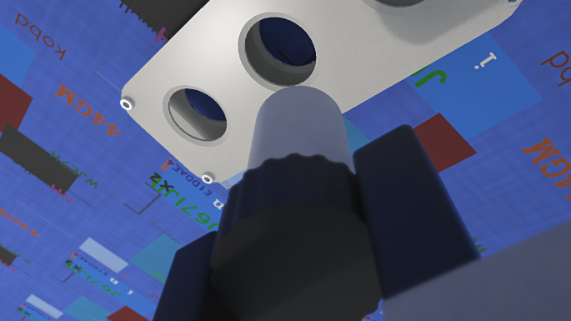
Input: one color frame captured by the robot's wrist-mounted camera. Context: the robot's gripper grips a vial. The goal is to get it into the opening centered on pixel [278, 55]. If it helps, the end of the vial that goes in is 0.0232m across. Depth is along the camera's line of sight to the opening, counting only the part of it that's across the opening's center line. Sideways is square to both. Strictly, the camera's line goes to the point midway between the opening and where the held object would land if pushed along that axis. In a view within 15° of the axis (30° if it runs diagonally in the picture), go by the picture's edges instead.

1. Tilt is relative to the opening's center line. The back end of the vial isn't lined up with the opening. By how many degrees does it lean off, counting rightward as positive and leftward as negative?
+9°
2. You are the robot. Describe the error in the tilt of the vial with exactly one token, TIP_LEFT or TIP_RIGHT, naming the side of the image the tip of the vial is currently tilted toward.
TIP_LEFT
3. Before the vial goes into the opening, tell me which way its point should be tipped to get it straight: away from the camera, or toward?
Toward
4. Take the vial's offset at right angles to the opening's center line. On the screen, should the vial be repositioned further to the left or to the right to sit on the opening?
It should be repositioned further to the left.
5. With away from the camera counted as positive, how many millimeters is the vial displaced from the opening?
-8 mm
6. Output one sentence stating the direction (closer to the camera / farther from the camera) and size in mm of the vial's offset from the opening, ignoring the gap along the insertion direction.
The vial is 8 mm closer to the camera.
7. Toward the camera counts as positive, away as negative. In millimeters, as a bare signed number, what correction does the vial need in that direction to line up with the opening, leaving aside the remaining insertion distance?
-8
